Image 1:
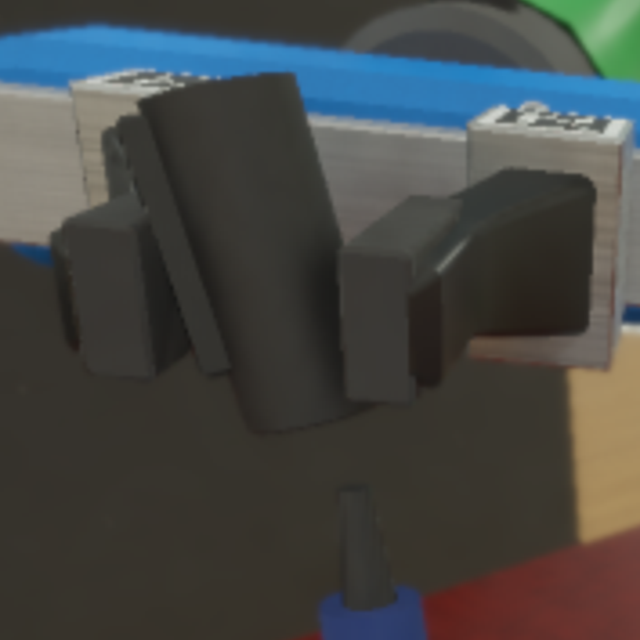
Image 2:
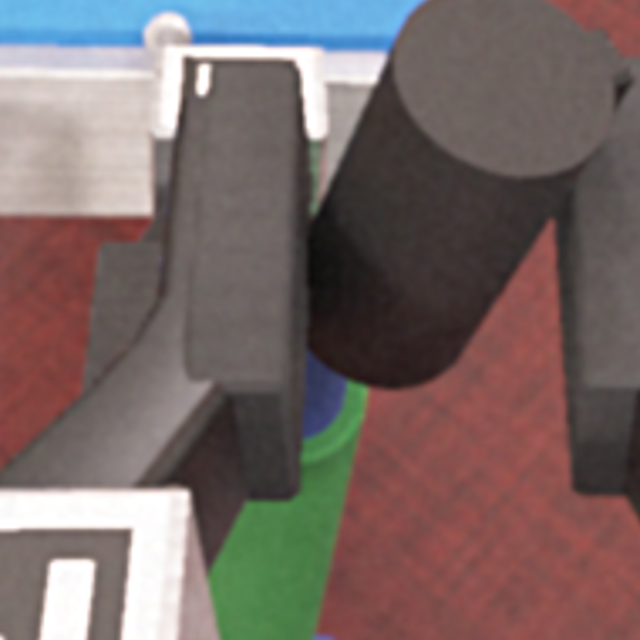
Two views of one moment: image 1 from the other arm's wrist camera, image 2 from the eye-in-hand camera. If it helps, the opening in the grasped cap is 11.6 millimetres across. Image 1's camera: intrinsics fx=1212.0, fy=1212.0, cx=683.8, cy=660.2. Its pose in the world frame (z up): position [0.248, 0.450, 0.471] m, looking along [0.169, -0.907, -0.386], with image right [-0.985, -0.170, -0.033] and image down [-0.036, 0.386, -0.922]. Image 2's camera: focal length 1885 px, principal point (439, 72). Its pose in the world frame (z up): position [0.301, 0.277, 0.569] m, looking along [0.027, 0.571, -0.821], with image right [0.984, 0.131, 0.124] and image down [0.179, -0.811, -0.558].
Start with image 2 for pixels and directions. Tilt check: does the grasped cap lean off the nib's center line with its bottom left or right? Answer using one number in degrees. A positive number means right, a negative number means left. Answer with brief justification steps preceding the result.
Bottom at (380, 303)
20 mm back along its center line: (460, 158)
If it were straight, that would be at (411, 157)
The difference has a component of 48.4 px right
At about 15.87 px/mm, that's 48.4 / 15.87 = 3.0 mm
Its top leans asin(3.0 / 20) = 9° that way, so its bottom points left
Final answer: -9

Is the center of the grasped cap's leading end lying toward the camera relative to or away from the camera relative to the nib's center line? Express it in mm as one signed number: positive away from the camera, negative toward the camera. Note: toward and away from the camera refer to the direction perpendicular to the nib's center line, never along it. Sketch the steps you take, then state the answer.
Image 2: bottom at (380, 303), nib at (307, 231)
Image 1: bottom at (319, 415), nib at (354, 487)
Let g be the gap along the axis, d the offset away from image 2's camera, and s the offset to the right in image 2
s ≈ 6.2 mm
In image 2 it looks -4.4 mm out along the axis: 0.49 g + 0.87 d - 0.04 s = -4.4
In image 1 it looks 7.3 mm out along the axis: 0.97 g - 0.21 d + 0.1 s = 7.3
Solving: g = 5.2 mm, d = -7.7 mm
Final answer: -7.7

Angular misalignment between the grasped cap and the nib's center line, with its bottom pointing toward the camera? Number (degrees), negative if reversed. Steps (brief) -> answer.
Bottom at (380, 303)
20 mm back along its center line: (460, 158)
If it were straight, that would be at (411, 157)
The difference has a component of 9.7 px away from the camera
At about 13.45 px/mm, that's 9.7 / 13.45 = 0.7 mm
Its top leans asin(0.7 / 20) = 2° that way, so its bottom points toward the camera
Final answer: +2
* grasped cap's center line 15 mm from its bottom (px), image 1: (269, 256)
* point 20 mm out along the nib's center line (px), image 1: (322, 261)
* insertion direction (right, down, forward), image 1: [0.03, 0.92, 0.39]
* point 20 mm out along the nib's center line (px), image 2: (327, 86)
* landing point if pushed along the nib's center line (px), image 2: (373, 335)
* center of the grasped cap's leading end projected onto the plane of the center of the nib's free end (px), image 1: (326, 467)

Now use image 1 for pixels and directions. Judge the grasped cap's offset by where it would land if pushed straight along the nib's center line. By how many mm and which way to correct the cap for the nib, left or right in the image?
2.2 mm right

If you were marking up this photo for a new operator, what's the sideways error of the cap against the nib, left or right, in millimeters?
Left, 2.2 mm
